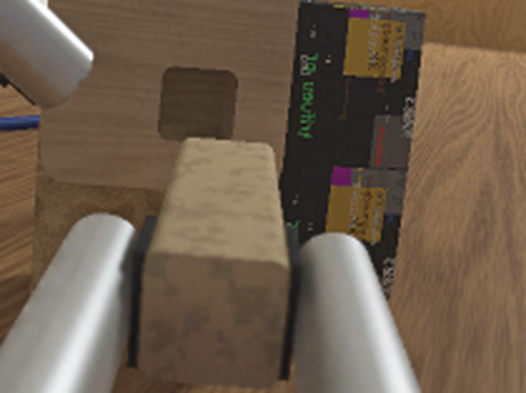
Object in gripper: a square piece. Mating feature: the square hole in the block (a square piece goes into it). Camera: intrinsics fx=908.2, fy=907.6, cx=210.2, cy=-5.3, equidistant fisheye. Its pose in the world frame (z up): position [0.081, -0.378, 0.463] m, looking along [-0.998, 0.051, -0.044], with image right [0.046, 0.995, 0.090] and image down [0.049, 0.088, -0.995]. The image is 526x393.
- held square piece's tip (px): [224, 185]
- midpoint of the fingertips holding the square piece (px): [216, 275]
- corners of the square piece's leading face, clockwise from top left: [181, 136], [274, 144], [266, 232], [174, 224]
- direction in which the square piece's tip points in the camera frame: [0.04, -0.06, 1.00]
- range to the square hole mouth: 23.2 cm

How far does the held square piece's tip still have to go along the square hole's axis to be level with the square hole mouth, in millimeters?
Hard to tell when looking along the axis: roughly 60 to 84 mm. A look from the side would help.
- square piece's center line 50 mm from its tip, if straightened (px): [277, 282]
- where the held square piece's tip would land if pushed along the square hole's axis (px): [188, 118]

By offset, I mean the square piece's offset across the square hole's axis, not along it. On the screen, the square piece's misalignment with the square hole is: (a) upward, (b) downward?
(b) downward

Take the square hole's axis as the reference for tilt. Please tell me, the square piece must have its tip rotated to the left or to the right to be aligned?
To the left.

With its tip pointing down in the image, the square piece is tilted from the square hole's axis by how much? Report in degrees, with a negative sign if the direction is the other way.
0

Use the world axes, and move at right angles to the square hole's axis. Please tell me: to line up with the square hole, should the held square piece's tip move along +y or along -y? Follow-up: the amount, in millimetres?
+y, 2 mm

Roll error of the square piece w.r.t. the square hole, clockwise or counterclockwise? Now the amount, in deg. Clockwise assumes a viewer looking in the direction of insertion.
counterclockwise, 1 degree

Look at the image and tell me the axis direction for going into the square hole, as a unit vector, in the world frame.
[-1.00, -0.08, 0.00]

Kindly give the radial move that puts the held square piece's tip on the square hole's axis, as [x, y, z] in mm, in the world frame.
[-0.2, 2.2, 3.3]

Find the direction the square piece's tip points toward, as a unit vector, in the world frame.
[-1.00, 0.08, 0.02]

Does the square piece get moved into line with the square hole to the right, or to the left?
right
